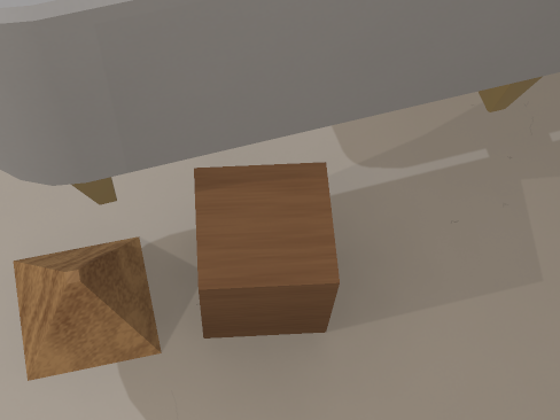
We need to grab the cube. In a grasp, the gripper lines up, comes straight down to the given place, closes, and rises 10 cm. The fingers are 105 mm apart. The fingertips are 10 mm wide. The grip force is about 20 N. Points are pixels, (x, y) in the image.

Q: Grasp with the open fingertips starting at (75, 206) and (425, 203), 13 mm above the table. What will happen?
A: It's held firmly, and lifts cleanly.
